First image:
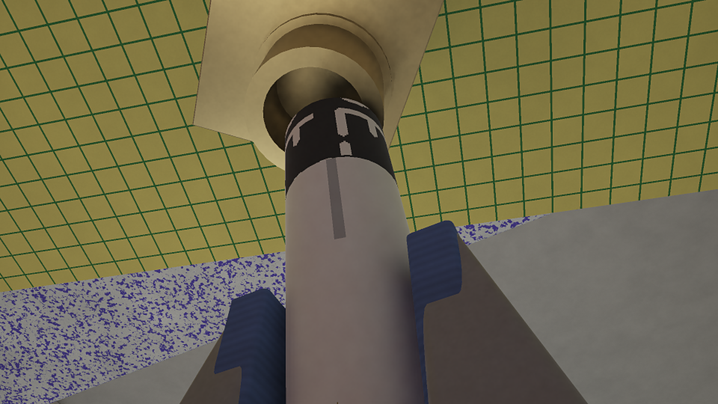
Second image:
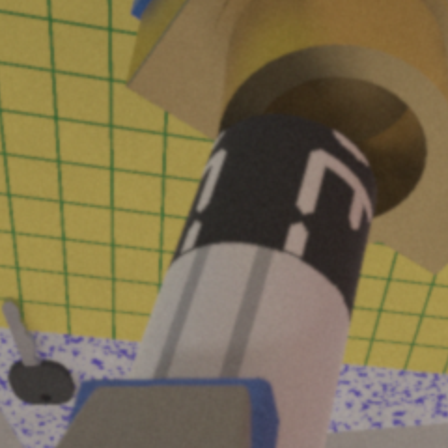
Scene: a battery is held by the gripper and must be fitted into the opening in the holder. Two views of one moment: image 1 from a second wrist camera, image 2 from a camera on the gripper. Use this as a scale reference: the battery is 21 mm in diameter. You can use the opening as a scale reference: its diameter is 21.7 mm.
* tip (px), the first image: x=334, y=140
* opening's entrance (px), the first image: x=314, y=117
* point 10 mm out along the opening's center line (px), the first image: x=308, y=137
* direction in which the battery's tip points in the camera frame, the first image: [-0.11, -0.64, 0.76]
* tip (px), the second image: x=293, y=181
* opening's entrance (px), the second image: x=339, y=155
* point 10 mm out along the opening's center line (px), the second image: x=340, y=207
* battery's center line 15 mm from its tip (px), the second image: x=267, y=270
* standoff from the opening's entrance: 2.0 mm
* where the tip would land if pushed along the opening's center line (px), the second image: x=293, y=171
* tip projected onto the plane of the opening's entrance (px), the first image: x=335, y=136
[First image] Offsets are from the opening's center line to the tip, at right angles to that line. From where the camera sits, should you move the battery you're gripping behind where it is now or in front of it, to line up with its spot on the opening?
In front
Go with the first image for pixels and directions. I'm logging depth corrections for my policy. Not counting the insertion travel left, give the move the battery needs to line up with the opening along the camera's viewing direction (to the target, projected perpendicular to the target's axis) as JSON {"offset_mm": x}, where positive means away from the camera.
{"offset_mm": -3.4}
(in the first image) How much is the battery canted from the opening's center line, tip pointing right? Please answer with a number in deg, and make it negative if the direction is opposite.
-10
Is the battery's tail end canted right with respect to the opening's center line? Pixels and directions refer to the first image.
yes
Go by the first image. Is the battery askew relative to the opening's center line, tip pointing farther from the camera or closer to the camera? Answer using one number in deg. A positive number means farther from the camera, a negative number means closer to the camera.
-6
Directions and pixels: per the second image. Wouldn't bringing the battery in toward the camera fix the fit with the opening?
Yes
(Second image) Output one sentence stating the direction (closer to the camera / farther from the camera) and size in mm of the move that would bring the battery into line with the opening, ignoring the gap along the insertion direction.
Move it 2.7 mm closer to the camera.
